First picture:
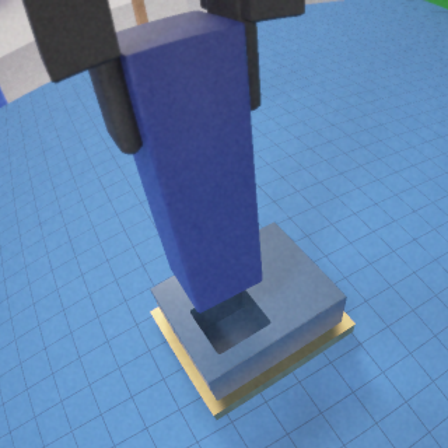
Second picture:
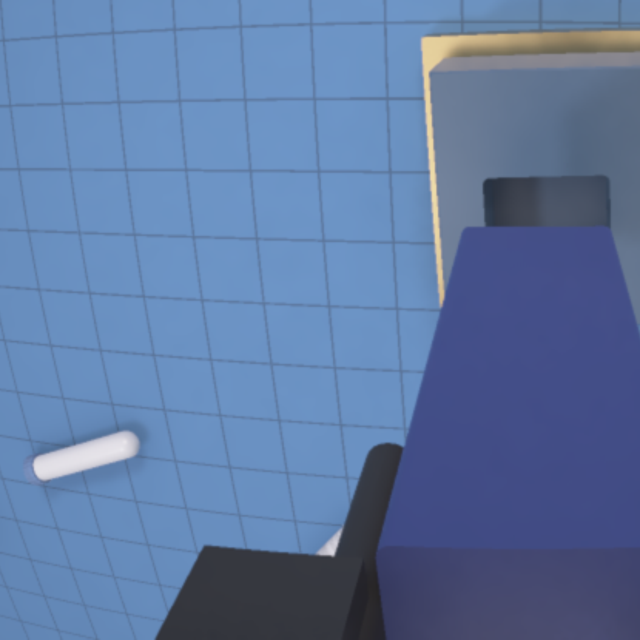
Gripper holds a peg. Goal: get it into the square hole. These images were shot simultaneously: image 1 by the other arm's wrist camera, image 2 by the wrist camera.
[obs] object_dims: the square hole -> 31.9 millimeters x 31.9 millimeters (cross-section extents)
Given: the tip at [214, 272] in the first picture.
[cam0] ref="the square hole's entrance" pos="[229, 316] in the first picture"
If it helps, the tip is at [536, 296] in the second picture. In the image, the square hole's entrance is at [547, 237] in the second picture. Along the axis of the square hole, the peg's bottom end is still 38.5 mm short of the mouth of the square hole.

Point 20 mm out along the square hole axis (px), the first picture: [223, 295]
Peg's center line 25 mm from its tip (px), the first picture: [206, 232]
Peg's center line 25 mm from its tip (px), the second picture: [536, 346]
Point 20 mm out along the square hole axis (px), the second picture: [545, 265]
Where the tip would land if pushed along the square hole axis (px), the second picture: [542, 236]
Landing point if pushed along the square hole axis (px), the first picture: [226, 318]
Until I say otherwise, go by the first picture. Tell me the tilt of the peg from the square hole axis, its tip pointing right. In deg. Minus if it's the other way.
-1
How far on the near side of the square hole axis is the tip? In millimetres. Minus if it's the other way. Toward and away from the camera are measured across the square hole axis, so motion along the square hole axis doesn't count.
+0.3
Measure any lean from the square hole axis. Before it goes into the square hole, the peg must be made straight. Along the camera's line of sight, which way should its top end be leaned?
Toward the camera
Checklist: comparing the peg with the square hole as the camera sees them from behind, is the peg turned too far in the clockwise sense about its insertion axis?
Yes
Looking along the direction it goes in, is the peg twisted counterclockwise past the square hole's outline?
No.
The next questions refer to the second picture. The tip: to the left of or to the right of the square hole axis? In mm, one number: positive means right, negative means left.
-1.5
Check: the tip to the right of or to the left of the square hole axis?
Left
